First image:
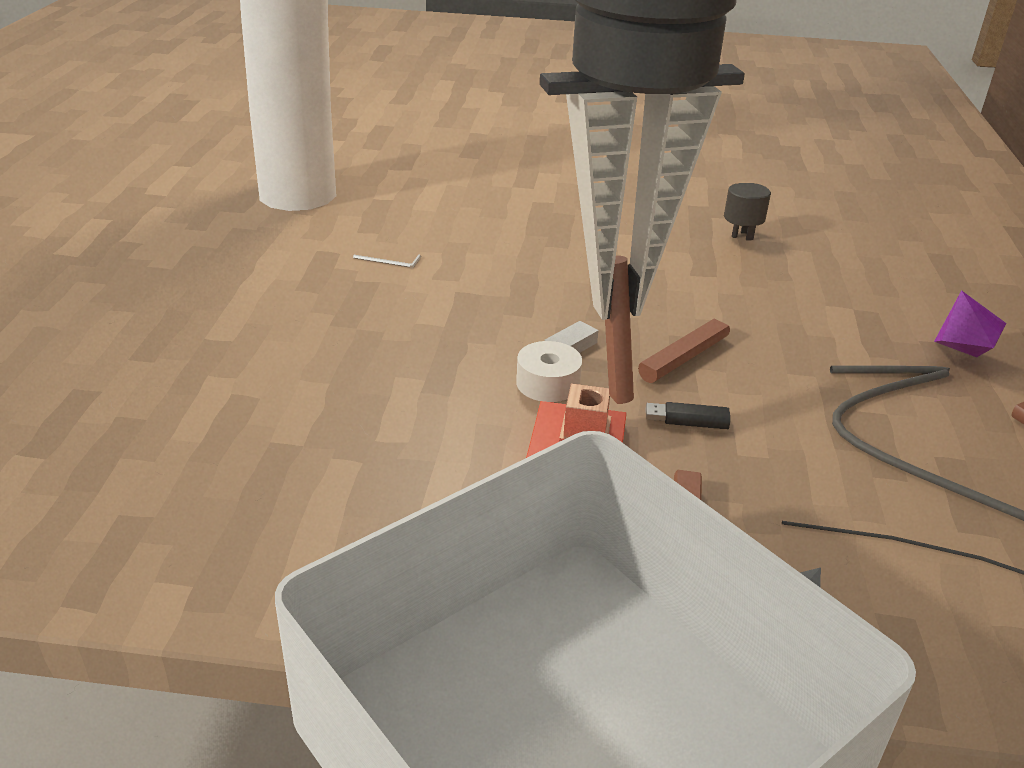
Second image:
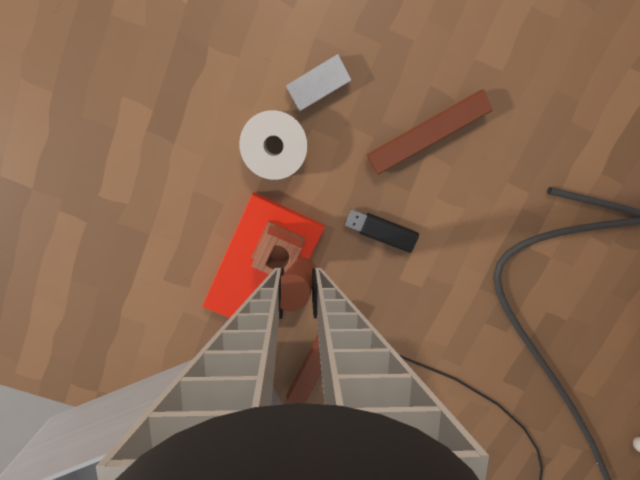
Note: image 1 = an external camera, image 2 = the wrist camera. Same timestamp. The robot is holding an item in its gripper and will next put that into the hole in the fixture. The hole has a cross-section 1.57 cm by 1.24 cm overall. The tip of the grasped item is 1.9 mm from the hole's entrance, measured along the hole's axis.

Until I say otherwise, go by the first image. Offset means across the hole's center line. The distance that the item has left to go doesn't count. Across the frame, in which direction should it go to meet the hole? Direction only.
left
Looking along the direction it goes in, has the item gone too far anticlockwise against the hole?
Yes
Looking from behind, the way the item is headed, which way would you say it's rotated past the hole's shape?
Counterclockwise.
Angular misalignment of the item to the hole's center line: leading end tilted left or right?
right
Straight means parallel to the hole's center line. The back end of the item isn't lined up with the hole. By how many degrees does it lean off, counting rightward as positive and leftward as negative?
-9°
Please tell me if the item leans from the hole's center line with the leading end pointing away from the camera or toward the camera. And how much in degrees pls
toward, 10°
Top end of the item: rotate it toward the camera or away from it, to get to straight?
Toward
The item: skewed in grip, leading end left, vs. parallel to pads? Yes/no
no
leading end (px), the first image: (620, 398)
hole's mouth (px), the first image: (588, 397)
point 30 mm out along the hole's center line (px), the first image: (593, 353)
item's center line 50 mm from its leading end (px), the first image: (615, 315)
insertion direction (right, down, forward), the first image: [-0.04, 0.82, 0.58]
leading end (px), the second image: (303, 270)
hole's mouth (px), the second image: (276, 258)
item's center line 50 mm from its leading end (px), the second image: (297, 281)
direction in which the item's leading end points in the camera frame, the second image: [0.02, -0.04, 1.00]
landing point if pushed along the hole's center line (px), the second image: (303, 269)
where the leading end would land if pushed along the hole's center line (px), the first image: (620, 400)
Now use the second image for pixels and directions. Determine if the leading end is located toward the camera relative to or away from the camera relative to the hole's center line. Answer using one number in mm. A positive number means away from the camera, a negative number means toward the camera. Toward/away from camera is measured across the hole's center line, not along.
6.0
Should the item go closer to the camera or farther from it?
Closer
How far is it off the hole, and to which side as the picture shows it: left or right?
16.9 mm to the right
